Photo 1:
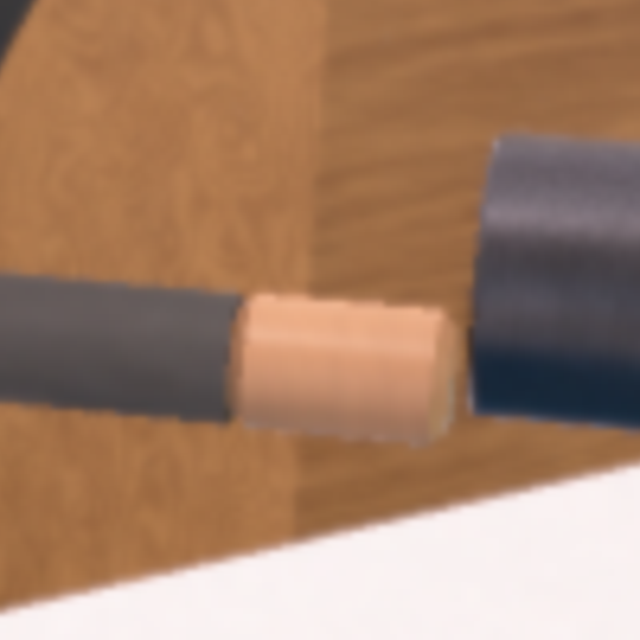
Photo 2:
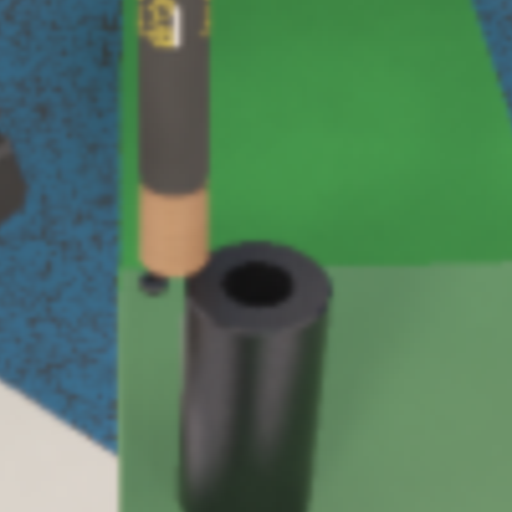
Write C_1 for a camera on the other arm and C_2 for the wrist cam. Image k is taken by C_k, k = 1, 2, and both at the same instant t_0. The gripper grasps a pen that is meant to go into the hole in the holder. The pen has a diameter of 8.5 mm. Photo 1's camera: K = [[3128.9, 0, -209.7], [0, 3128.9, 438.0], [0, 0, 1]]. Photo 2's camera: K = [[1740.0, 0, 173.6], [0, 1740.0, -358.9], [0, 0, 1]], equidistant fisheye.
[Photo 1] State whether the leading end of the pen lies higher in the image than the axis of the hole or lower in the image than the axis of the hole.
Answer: lower
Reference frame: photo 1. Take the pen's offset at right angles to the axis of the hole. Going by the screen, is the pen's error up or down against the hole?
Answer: The error is down on the screen.
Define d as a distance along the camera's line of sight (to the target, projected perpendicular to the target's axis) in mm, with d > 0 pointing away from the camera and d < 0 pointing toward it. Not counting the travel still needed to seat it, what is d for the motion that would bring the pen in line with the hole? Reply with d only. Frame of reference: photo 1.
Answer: 8.9
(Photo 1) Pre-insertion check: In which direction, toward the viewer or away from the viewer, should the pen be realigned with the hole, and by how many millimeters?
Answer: Away from the viewer, 8.9 mm
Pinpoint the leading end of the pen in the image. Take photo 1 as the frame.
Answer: (452, 379)
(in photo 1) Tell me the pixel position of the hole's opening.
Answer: (484, 272)
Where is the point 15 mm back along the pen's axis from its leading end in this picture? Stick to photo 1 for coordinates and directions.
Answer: (214, 357)
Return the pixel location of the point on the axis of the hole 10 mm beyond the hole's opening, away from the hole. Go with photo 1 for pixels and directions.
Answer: (330, 259)
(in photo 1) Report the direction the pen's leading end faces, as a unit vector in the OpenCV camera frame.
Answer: [0.96, 0.10, -0.26]
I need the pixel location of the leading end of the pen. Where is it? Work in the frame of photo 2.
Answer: (174, 260)
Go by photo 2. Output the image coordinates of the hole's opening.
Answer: (258, 284)
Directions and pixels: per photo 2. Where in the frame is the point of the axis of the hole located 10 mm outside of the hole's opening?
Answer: (262, 223)
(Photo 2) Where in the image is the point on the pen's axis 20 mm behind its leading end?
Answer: (174, 135)
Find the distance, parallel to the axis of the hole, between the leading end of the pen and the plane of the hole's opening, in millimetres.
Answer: 0.6 mm
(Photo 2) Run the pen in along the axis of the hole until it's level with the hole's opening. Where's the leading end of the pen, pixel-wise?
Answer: (173, 264)
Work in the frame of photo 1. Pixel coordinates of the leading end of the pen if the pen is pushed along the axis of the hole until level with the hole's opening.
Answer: (462, 380)
